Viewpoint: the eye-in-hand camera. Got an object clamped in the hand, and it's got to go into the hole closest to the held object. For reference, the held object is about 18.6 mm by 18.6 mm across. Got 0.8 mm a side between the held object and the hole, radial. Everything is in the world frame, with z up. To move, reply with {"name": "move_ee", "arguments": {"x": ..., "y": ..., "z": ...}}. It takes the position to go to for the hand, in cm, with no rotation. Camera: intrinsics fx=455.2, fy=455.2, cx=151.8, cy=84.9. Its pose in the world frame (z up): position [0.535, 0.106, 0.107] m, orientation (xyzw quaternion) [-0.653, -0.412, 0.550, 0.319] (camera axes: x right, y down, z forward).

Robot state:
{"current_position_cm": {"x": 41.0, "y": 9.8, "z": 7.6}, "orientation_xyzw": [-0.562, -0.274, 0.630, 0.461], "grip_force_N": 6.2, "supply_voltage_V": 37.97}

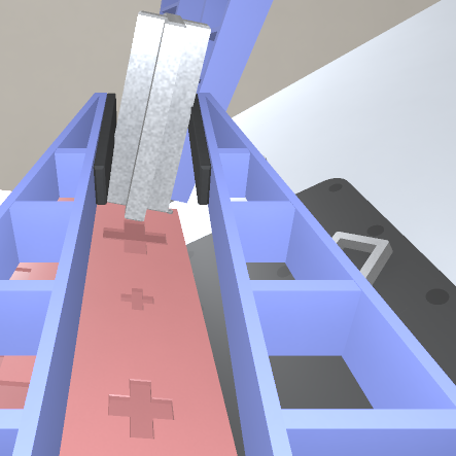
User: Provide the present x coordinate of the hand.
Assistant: 41.0
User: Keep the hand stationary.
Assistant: {"name": "move_ee", "arguments": {"x": 41.0, "y": 9.8, "z": 7.6}}
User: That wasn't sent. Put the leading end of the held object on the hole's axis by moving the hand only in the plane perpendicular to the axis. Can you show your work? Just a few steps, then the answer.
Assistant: Now at {"x": 41.0, "y": 9.8, "z": 7.6}
Move by {"x": -0.1, "y": 0.9, "z": -0.7}
x: 41.0 - 0.1 = 40.9
y: 9.8 + 0.9 = 10.7
z: 7.6 - 0.7 = 6.9
So: {"name": "move_ee", "arguments": {"x": 40.9, "y": 10.7, "z": 6.9}}
